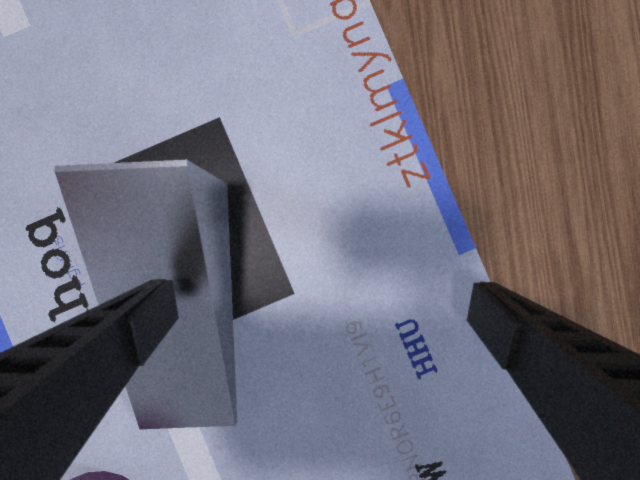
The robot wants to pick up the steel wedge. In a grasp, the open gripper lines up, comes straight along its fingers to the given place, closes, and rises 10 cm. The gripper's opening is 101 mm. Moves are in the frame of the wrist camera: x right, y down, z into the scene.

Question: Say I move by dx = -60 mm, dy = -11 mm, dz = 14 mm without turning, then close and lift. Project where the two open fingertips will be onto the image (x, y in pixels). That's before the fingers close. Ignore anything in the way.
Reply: (38, 264) and (297, 266)

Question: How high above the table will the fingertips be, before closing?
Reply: 21 mm

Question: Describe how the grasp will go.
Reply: It's held firmly, and lifts cleanly.
